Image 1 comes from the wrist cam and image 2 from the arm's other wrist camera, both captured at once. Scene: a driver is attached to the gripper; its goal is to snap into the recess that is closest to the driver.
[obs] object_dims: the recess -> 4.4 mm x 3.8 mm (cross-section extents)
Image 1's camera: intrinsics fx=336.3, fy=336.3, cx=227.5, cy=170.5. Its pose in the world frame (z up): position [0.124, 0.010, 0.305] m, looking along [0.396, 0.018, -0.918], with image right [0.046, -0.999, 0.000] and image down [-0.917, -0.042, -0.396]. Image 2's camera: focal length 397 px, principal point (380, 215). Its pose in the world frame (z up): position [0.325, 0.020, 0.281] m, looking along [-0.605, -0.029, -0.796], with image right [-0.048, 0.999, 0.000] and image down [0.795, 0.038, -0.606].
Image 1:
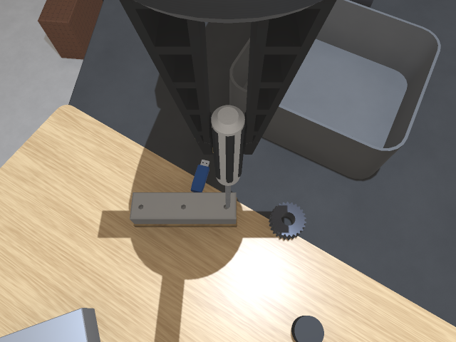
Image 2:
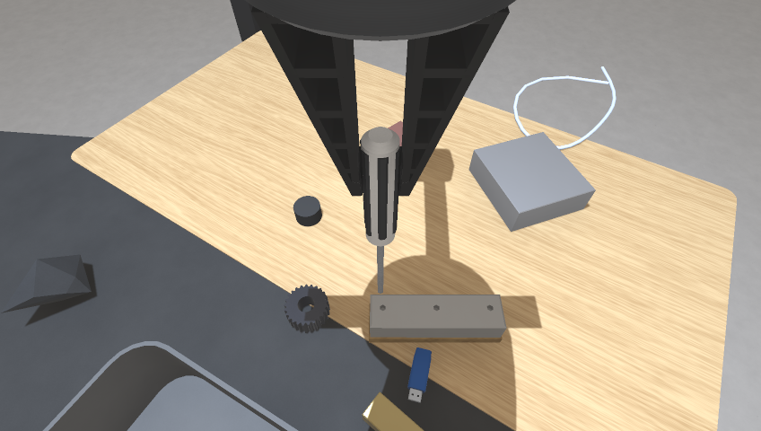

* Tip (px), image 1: (228, 206)
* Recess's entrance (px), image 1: (226, 206)
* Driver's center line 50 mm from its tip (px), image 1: (228, 183)
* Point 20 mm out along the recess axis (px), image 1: (225, 199)
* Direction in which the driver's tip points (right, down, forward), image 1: [0.00, 0.40, 0.92]
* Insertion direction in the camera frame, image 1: [0.00, 0.40, 0.92]
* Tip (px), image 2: (380, 291)
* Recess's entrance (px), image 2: (382, 307)
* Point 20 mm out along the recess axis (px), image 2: (382, 294)
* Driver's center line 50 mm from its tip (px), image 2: (380, 250)
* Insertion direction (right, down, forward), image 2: [0.00, 0.61, 0.80]
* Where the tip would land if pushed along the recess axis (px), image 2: (380, 301)
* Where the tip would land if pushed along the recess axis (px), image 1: (228, 211)
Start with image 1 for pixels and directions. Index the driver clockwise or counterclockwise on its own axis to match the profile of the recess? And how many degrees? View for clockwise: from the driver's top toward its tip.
Can't tell exactly from this view: somewhere between 33.0° clockwise and 11.0° counterclockwise. A closer look or another angle would help.
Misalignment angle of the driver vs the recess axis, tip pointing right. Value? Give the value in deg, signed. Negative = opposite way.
0.0
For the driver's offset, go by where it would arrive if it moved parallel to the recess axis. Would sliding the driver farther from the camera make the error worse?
No
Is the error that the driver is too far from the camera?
No
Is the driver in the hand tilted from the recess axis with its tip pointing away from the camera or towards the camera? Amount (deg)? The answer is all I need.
0.0°
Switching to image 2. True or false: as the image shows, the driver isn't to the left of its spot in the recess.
False
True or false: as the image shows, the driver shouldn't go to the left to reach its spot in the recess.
True
